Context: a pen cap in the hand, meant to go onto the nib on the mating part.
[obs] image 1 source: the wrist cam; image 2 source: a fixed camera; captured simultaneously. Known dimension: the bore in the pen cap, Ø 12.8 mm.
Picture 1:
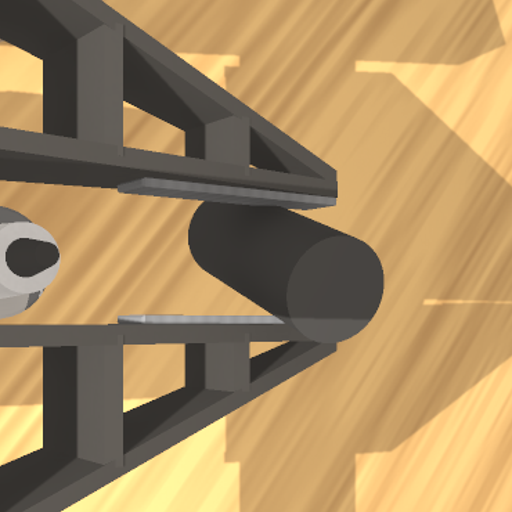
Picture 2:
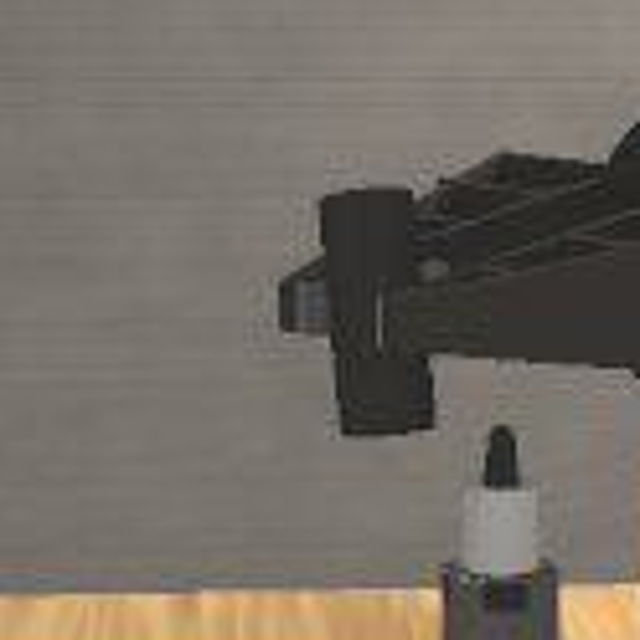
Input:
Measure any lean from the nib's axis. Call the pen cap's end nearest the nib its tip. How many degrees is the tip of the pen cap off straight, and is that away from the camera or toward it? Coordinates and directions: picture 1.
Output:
10.8°, away from the camera
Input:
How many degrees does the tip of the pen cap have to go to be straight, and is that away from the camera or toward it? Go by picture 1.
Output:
10.8°, toward the camera
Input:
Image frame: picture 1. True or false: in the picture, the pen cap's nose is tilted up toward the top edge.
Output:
True
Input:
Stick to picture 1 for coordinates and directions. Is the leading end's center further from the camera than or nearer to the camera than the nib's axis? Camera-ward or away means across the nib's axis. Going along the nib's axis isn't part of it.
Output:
further
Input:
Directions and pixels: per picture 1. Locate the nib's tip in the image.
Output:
[47, 254]
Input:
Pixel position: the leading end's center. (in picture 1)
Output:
[229, 233]
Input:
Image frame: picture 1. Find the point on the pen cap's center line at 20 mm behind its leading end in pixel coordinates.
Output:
[283, 262]
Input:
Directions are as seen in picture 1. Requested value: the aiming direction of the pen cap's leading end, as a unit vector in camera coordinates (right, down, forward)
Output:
[-0.50, -0.28, 0.82]
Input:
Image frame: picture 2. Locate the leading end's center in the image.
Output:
[388, 431]
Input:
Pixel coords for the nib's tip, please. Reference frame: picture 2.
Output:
[501, 428]
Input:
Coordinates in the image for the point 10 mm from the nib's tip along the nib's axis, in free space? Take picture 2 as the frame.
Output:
[502, 366]
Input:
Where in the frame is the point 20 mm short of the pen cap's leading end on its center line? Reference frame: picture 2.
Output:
[375, 300]
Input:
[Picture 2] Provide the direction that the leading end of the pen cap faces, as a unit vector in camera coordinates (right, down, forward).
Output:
[0.10, 0.99, -0.10]
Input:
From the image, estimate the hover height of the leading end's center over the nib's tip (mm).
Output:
4.3
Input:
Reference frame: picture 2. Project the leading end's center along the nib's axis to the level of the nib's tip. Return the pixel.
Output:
[388, 459]
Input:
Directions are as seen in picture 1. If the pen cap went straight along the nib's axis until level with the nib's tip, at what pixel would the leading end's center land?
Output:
[216, 235]
